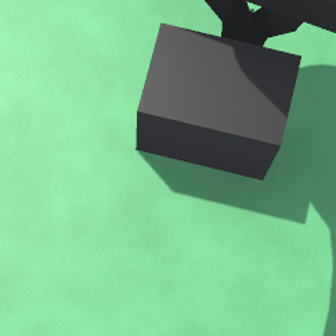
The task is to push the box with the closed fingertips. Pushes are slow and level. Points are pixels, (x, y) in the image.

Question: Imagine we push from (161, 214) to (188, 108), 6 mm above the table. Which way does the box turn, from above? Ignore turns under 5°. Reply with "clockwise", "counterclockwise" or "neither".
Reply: clockwise
